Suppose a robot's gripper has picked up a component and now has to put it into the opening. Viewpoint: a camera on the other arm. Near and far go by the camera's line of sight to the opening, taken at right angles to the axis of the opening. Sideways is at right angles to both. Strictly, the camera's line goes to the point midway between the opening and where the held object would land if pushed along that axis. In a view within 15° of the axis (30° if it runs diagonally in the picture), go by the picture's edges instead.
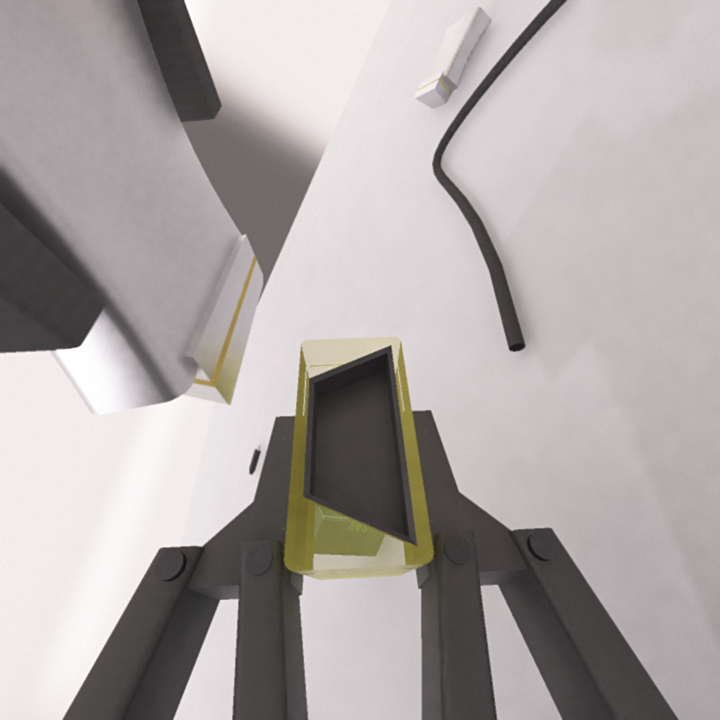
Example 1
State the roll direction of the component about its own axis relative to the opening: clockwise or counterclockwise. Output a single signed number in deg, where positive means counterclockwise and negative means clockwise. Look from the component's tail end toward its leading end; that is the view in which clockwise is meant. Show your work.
Across its leading end, its midline runs from [172, 346] to [250, 331]
Matched to the opening, that would run from [173, 344] to [249, 333]
So it's rolled about 3° counterclockwise
=> +3
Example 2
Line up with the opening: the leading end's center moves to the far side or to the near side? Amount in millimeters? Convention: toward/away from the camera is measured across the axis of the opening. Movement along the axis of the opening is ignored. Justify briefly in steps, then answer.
Leading end at [211, 339], opening at [354, 428]
Gap along the axis ≈ 11.4 mm
Pushed straight in, it lands at [230, 371]
Its miss has a component of 97.2 px to the far side
Scale that way ≈ 4.03 px/mm
Offset = 97.2 / 4.03 = 24.1 mm
=> near side, 24.1 mm
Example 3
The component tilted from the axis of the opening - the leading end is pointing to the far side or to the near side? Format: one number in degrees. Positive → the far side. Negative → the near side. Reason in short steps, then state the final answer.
If it were straight, the component would be seen about 45° from end-on
It's seen about 59° from end-on
Its tail end leans 59 - 45 = 14° to the far side, so its leading end points to the near side
=> -14
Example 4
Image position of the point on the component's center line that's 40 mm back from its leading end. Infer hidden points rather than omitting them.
[38, 70]
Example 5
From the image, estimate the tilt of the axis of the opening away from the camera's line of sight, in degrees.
24°
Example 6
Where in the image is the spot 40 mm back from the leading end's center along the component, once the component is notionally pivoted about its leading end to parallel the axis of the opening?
[57, 75]
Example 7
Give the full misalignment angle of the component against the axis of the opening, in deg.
14°
